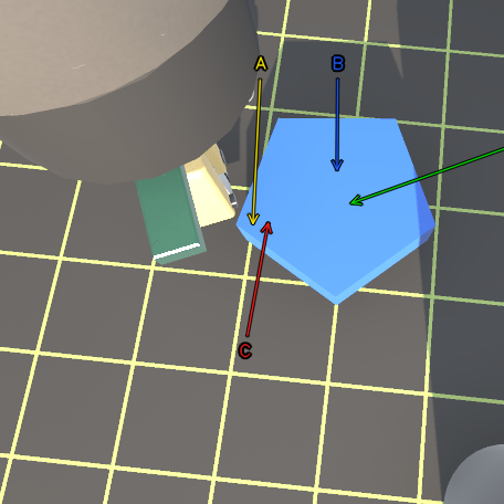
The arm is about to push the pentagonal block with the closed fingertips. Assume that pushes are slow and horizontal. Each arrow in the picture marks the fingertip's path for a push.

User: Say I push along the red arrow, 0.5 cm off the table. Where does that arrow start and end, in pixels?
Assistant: From (247, 335) to (268, 223)

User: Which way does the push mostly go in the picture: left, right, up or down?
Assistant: up

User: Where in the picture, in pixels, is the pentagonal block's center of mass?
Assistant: (336, 203)

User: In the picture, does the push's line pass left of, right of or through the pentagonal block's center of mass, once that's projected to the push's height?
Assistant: Left of it

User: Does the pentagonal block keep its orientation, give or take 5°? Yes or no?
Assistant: No
